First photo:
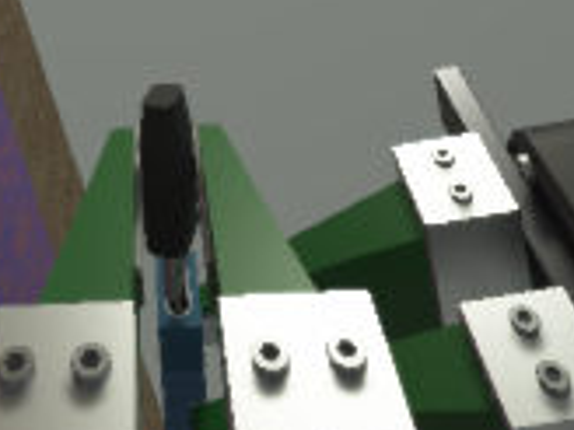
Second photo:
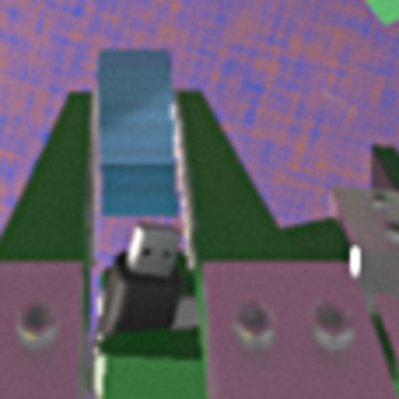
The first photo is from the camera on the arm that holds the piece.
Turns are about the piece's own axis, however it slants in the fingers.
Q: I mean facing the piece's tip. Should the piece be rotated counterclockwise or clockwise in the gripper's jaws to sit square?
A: clockwise

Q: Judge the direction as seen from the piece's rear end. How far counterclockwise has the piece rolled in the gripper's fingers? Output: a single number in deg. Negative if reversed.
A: -15
